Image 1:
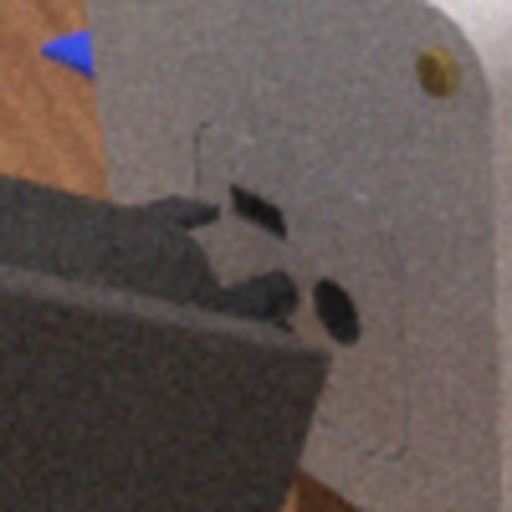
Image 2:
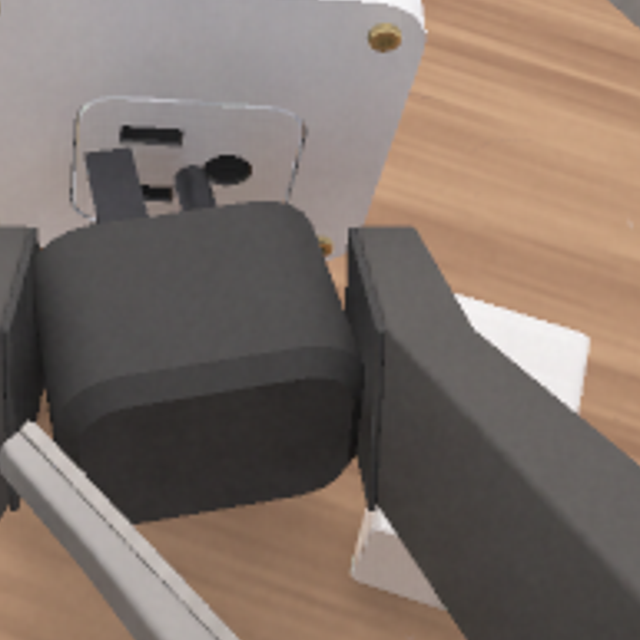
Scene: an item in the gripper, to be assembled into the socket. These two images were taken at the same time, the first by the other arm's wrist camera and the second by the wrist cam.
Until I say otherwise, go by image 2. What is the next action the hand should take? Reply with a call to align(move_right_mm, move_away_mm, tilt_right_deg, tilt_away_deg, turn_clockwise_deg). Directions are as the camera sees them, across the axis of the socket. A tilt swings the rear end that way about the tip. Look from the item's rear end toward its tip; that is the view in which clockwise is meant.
align(5.1, 0.6, -11, 11, 6)
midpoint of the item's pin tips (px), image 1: (238, 280)
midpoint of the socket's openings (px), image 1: (296, 289)
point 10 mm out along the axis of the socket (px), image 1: (211, 329)
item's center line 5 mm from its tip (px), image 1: (202, 293)
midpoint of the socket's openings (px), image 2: (184, 167)
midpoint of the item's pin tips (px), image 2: (147, 182)
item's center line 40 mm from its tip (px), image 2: (206, 409)
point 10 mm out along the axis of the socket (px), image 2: (184, 226)
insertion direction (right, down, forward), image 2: [0.00, -0.80, 0.60]
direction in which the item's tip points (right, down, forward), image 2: [-0.19, -0.66, 0.72]
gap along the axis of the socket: 0.31 cm
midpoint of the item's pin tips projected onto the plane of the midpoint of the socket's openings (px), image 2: (147, 164)
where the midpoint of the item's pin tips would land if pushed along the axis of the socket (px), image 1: (263, 268)
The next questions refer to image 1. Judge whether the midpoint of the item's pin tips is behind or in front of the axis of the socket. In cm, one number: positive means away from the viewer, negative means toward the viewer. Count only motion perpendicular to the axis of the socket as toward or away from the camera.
0.40
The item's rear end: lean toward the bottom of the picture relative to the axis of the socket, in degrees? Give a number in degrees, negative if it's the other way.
-3
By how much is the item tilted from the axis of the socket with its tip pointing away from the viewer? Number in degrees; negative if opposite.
15
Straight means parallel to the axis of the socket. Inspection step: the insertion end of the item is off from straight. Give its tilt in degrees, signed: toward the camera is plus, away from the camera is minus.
-15°
